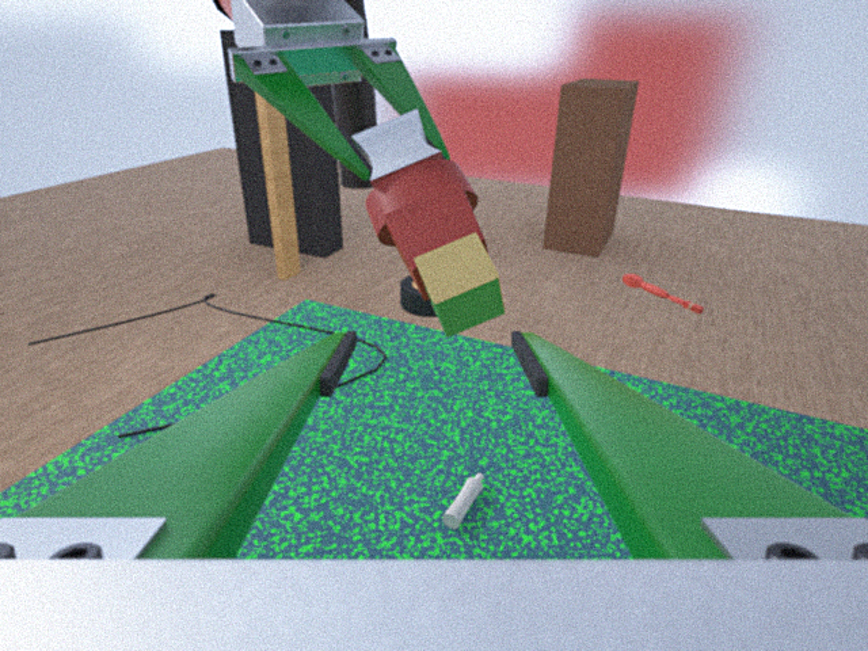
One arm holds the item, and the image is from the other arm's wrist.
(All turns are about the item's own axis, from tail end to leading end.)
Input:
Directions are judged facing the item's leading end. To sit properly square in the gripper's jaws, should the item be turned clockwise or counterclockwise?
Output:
clockwise
